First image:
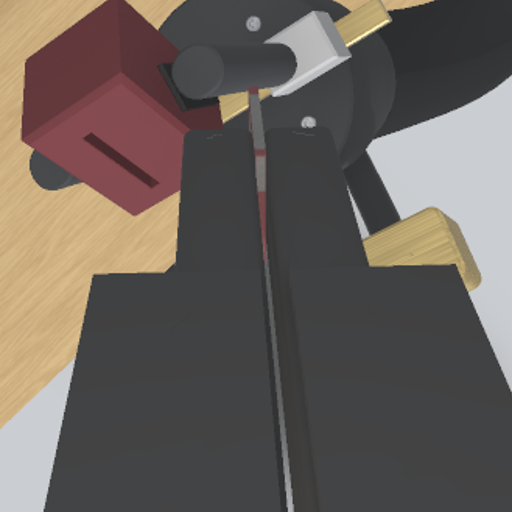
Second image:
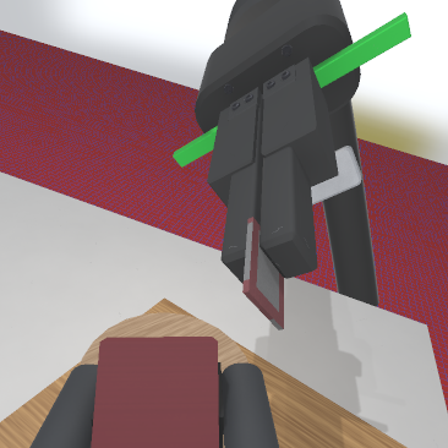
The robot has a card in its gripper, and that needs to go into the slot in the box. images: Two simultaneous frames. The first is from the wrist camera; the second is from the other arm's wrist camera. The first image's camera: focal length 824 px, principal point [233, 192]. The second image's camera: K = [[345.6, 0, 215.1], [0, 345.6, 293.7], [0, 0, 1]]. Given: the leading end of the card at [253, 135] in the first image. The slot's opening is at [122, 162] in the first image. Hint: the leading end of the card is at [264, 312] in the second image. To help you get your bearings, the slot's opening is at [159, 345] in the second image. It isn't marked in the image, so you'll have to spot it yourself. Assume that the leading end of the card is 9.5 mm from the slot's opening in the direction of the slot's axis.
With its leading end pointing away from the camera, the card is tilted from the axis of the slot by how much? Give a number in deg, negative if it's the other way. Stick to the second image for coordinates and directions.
-19
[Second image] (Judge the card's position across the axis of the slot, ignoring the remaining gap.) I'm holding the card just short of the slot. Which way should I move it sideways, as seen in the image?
Left.
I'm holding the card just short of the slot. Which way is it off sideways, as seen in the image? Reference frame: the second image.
Right.
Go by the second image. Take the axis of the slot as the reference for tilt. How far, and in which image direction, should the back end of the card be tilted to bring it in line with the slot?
7° to the left
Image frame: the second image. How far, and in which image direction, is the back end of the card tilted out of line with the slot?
7° to the right
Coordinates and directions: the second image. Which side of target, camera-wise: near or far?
Near.
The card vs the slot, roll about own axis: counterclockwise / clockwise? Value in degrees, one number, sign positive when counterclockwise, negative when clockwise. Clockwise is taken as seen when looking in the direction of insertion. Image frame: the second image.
-36
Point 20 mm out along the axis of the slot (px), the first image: [125, 227]
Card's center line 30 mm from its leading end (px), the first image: [260, 206]
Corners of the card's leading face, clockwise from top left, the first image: [248, 85], [257, 85], [258, 182], [249, 182]
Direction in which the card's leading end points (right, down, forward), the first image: [-0.02, -0.51, 0.86]
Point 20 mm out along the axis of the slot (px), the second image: [161, 286]
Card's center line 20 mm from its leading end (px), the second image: [266, 264]
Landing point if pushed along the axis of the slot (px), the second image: [266, 342]
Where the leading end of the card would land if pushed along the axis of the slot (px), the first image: [247, 106]
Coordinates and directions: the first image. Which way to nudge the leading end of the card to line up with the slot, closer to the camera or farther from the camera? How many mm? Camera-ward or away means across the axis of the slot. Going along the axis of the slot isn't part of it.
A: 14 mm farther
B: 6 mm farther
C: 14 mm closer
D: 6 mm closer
A
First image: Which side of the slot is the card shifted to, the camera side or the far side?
The camera side, 14 mm.
